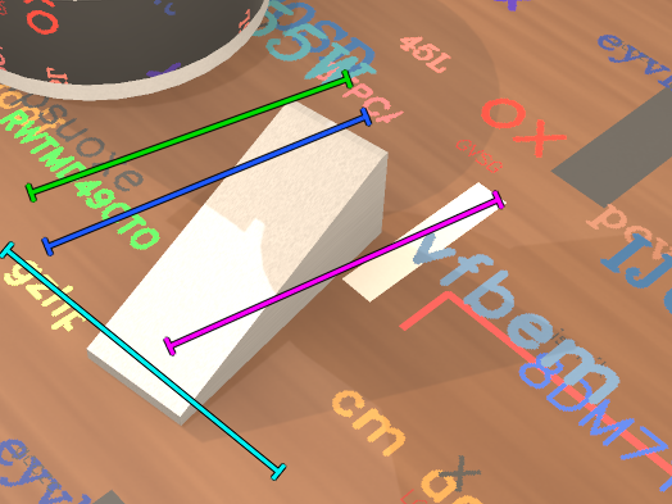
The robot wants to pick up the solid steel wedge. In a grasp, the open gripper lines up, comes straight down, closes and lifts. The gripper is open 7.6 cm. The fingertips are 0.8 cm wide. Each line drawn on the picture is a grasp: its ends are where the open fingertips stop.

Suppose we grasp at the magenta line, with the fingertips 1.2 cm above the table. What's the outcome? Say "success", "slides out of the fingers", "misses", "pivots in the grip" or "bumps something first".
slides out of the fingers
